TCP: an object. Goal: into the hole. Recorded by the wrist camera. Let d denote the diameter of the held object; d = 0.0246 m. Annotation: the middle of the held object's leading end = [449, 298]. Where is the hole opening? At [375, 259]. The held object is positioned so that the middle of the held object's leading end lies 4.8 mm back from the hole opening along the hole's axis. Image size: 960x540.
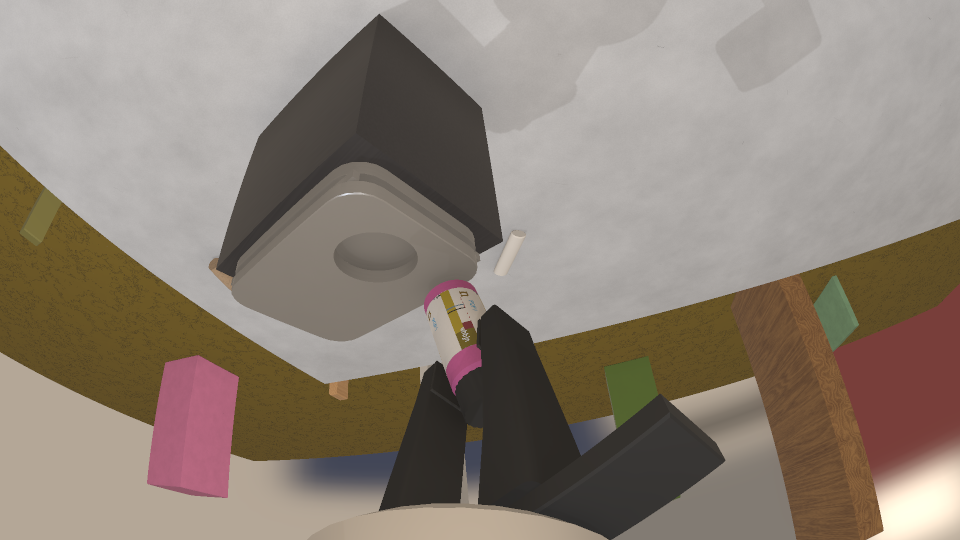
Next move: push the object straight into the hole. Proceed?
No. Tilt the object's rear end 11° to the left and 18° further from the camera, pivoting on its leading end. Move the object 31.3 mm to the left and 23.9 mm nearer to the camera. Then slide it straight in.
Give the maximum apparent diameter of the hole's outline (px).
84 px
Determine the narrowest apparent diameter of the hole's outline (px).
50 px
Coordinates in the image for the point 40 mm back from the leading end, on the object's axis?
[477, 365]
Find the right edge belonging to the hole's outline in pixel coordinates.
[417, 258]
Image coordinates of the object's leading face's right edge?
[471, 295]
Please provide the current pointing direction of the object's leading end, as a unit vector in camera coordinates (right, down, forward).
[-0.31, -0.60, 0.73]
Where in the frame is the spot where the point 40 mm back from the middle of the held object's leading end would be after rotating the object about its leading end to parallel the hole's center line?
[455, 382]
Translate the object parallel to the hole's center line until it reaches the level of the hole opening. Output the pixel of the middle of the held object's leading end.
[449, 289]
